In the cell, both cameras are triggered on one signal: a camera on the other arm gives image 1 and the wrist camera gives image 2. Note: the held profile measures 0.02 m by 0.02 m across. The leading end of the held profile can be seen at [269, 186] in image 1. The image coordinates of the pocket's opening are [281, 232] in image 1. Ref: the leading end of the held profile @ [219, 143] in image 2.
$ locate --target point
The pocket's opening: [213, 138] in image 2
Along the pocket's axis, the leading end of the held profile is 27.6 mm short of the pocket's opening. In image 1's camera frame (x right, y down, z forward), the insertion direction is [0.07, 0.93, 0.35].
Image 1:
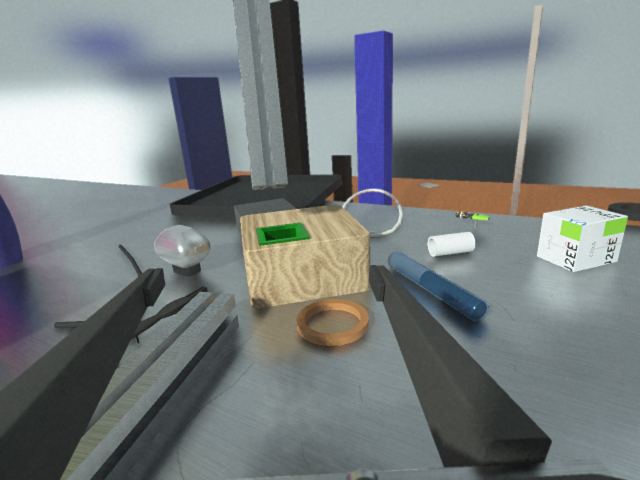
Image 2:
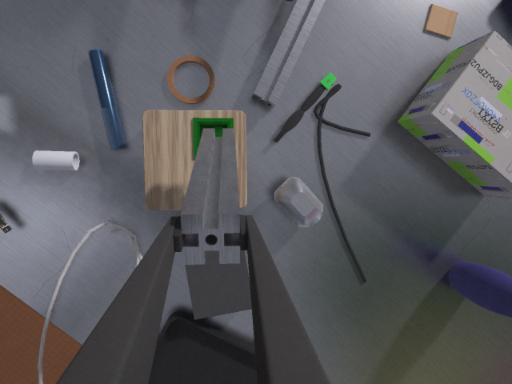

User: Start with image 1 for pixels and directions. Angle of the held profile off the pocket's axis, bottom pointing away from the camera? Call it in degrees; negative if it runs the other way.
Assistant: -19
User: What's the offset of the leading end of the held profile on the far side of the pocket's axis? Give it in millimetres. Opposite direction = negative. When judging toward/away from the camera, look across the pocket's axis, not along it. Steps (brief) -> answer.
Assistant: Bottom at [269, 186], pocket at [281, 232]
Gap along the axis ≈ 27.6 mm
Pushed straight in, it lands at [274, 230]
Its miss has a component of 2.6 px away from the camera
Scale that way ≈ 0.52 px/mm
Offset = 2.6 / 0.52 = 5.0 mm
Final answer: 5.0
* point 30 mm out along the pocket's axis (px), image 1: [276, 183]
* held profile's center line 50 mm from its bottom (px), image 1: [260, 102]
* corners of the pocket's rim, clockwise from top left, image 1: [263, 229], [295, 225], [300, 235], [266, 239]
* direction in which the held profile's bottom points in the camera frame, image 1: [0.10, 0.99, 0.03]
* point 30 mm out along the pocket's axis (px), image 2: [213, 134]
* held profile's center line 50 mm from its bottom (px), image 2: [217, 168]
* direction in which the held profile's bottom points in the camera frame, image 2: [-0.07, -0.39, 0.92]
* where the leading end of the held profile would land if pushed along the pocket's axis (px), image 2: [219, 145]
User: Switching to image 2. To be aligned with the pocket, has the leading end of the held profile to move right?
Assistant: no
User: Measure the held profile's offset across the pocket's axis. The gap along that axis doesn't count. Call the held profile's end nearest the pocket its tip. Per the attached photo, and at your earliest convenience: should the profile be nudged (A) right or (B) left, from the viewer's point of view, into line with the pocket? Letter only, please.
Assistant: B
